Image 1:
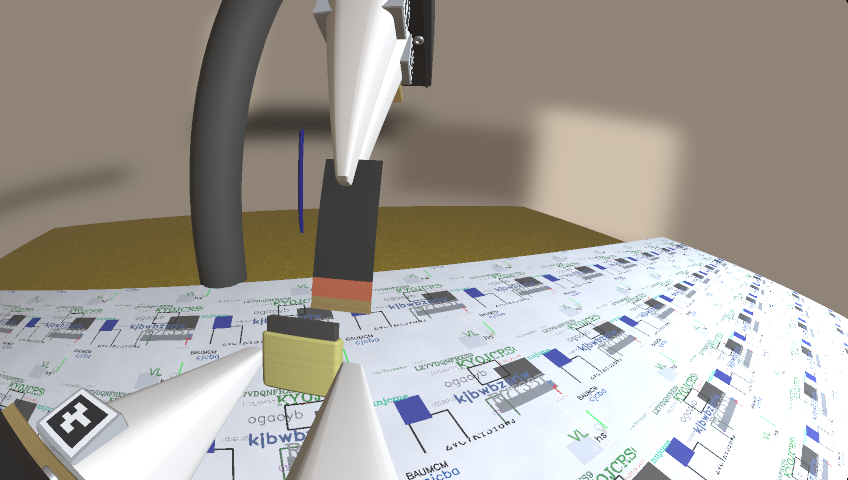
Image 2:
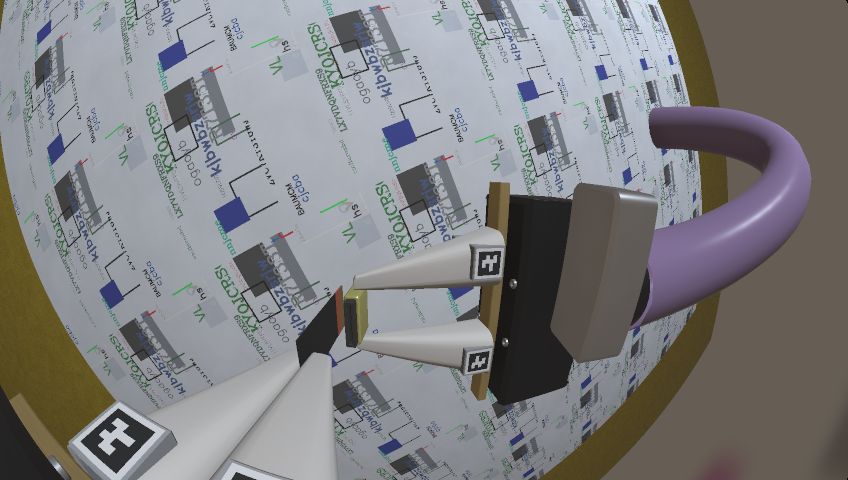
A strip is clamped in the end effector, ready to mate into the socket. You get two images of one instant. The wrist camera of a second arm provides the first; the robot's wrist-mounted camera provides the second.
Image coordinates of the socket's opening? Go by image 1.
(302, 319)

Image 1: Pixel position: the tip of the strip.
(340, 311)

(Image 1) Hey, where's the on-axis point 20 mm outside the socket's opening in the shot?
(306, 257)

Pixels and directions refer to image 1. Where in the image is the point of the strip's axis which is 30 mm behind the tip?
(347, 216)

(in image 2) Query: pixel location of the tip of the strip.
(342, 305)

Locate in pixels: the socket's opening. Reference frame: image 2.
(349, 326)

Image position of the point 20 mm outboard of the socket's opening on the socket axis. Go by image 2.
(337, 347)

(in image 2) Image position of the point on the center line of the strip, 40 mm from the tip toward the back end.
(310, 353)

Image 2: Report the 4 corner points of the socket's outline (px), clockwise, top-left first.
(346, 306), (350, 306), (352, 344), (349, 344)

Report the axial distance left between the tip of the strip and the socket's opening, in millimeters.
4.0 mm

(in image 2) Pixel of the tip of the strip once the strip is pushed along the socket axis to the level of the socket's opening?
(345, 302)

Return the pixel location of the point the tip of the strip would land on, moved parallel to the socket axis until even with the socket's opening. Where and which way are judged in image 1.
(339, 323)

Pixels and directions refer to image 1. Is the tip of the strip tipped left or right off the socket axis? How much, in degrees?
0°

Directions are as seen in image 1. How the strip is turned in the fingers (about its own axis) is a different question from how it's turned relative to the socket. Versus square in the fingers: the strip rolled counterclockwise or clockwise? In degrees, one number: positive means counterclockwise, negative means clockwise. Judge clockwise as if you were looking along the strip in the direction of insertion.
3
